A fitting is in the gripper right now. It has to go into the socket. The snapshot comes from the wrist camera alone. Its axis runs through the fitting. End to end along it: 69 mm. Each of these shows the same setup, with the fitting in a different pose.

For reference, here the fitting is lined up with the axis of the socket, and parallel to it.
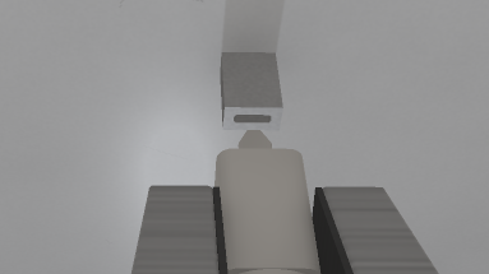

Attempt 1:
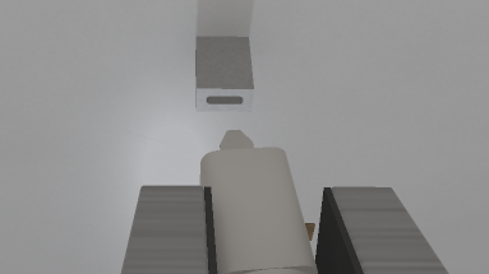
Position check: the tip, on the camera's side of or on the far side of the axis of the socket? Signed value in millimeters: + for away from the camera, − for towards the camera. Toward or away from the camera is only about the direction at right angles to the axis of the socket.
0

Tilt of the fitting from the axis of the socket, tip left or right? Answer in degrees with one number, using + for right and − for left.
-6

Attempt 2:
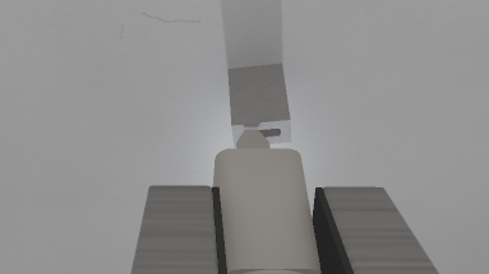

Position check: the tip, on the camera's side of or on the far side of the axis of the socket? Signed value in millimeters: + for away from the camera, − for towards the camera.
-1

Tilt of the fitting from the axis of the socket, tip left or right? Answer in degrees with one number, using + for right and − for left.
-1

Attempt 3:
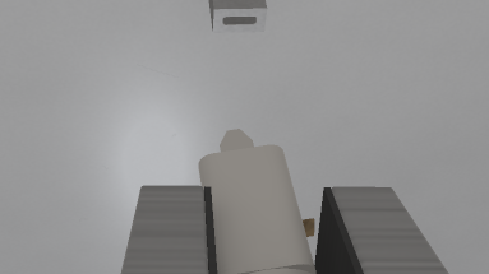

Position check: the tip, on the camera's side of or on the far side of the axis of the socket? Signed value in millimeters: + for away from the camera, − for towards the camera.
3

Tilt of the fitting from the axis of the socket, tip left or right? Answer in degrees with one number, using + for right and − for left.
-3
